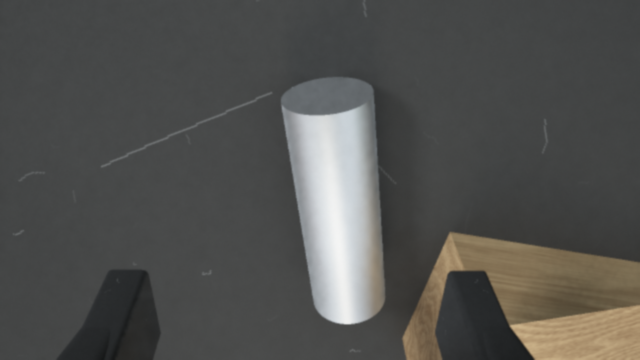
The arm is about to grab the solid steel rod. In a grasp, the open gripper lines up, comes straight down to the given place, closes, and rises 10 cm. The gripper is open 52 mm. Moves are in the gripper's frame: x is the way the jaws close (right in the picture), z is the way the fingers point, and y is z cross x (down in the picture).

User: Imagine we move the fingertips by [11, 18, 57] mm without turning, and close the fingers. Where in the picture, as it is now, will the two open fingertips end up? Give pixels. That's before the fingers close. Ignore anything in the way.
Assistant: [250, 202] and [425, 203]

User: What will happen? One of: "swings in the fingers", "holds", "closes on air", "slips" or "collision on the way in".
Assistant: holds
